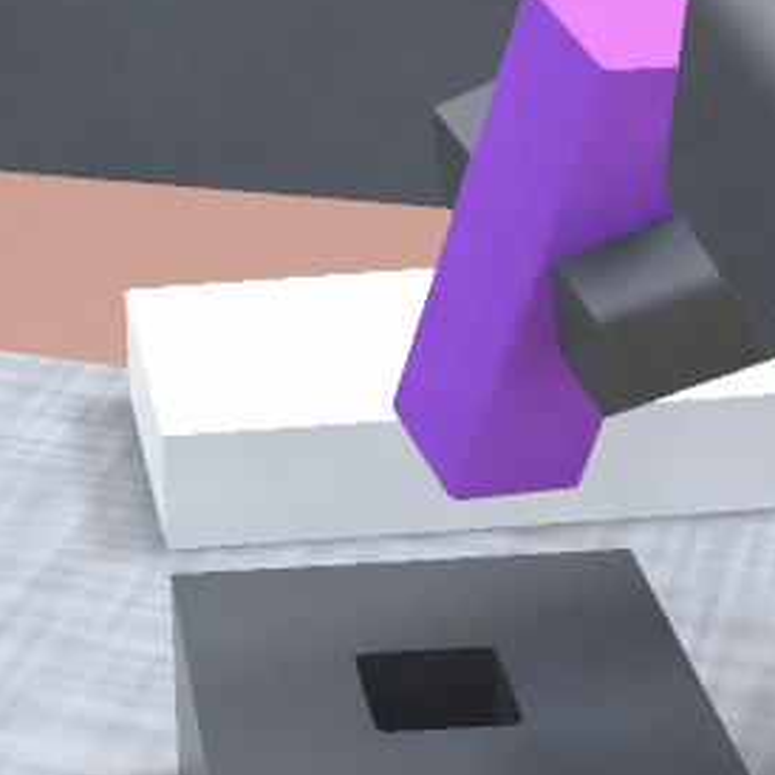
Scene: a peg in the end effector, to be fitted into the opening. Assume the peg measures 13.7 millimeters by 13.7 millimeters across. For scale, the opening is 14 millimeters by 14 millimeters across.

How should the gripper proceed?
Swing the peg's upper end 15 degrees left and 13 degrees to the far side, pivoting on its leading end. Twist it 18 degrees clockwise, as seen from its upper end. Move the peg 4.4 mm left and 1.4 mm to the near side. Then slide it straight in.
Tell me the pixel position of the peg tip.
[483, 443]
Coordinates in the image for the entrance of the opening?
[437, 688]
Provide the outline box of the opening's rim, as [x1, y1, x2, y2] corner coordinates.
[352, 646, 526, 732]
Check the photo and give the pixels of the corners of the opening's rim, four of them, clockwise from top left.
[352, 653], [494, 646], [526, 724], [376, 732]
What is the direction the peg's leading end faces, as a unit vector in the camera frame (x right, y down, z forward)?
[-0.13, 0.82, 0.55]
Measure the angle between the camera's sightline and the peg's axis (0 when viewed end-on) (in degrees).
52 degrees
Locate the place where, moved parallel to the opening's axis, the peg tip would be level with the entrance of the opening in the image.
[483, 683]
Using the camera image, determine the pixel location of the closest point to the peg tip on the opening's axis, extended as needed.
[435, 448]
